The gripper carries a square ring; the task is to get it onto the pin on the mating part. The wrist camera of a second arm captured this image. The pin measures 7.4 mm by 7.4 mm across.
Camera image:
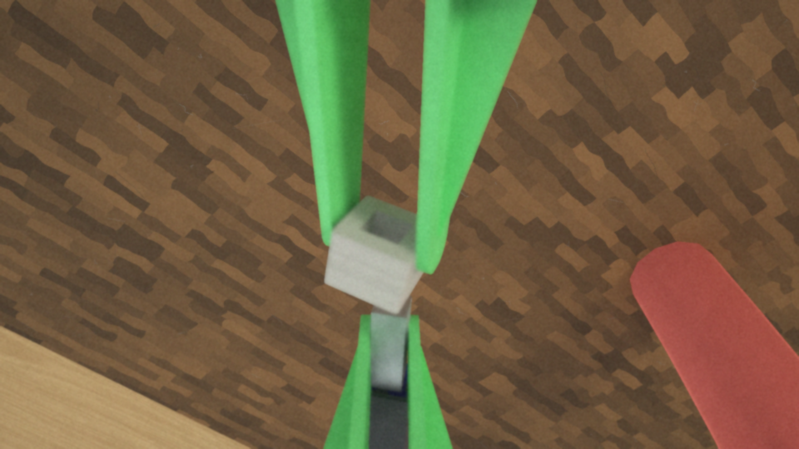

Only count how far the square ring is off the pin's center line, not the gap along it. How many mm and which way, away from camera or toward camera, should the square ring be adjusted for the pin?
1.4 mm away from the camera.

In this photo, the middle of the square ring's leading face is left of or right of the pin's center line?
Left

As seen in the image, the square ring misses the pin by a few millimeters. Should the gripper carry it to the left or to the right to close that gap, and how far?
To the right, 3.6 mm

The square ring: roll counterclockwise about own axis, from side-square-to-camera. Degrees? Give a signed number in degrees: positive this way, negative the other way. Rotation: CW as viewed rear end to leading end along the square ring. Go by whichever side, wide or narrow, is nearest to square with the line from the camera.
-16

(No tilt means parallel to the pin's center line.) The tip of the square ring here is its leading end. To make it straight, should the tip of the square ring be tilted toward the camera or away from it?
The tip should be tilted 2° toward the camera.

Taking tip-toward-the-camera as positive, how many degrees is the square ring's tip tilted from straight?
-2 degrees

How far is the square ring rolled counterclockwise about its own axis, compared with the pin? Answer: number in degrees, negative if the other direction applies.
-12

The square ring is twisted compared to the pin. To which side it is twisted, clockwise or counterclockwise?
Clockwise
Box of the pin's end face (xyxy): [371, 290, 411, 318]
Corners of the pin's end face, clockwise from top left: (378, 290), (411, 295), (406, 318), (371, 312)
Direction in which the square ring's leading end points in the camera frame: [-0.19, 0.81, 0.56]
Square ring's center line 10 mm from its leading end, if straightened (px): (377, 235)
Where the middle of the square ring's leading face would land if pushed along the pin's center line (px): (374, 307)
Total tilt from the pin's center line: 9°
